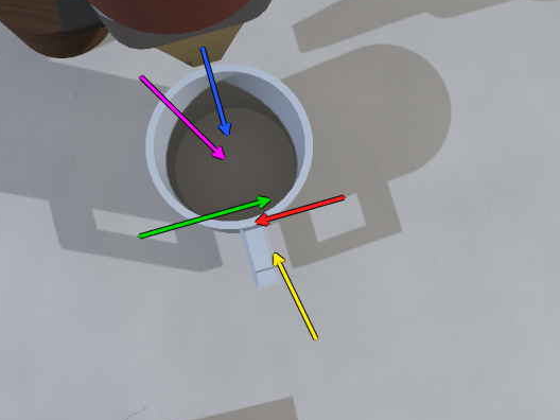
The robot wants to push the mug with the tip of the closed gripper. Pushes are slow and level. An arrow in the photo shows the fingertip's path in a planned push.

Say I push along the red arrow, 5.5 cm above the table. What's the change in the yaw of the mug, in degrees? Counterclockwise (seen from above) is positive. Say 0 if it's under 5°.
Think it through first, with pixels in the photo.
The push goes from (342, 197) to (257, 221).
In the photo, it goes mostly left.
The center of mass is at (236, 170). Projected to the push's height, it's at (235, 165).
The push's line passes below the center of mass.
Pushing left, below the center of mass, turns it clockwise.
Answer: -31
